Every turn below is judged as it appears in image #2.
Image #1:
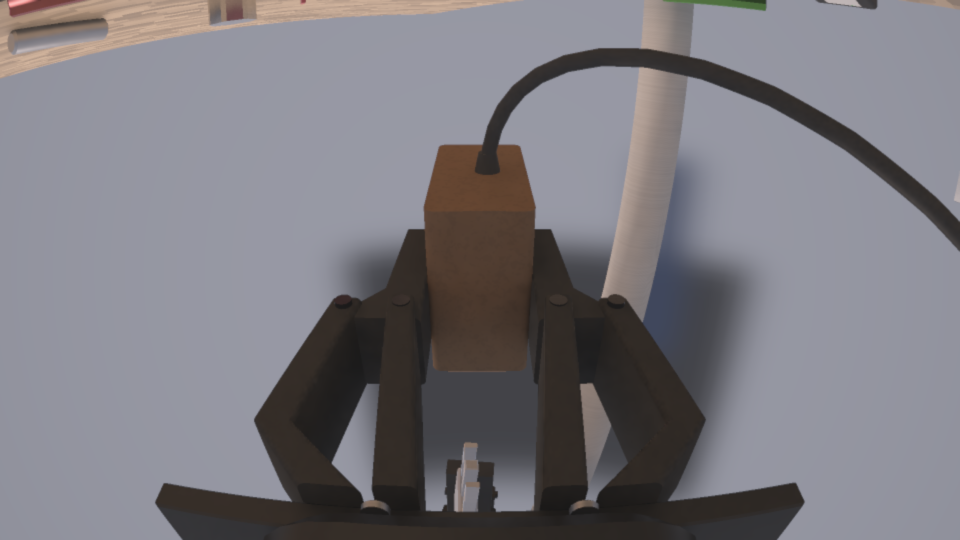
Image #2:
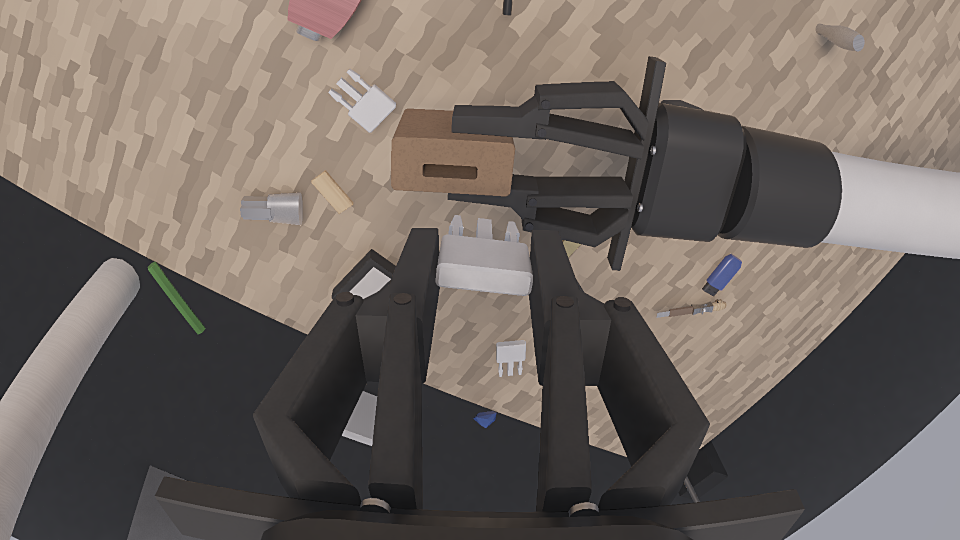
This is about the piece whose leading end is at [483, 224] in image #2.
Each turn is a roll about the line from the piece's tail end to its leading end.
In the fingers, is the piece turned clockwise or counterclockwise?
Clockwise

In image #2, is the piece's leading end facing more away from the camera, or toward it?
Away
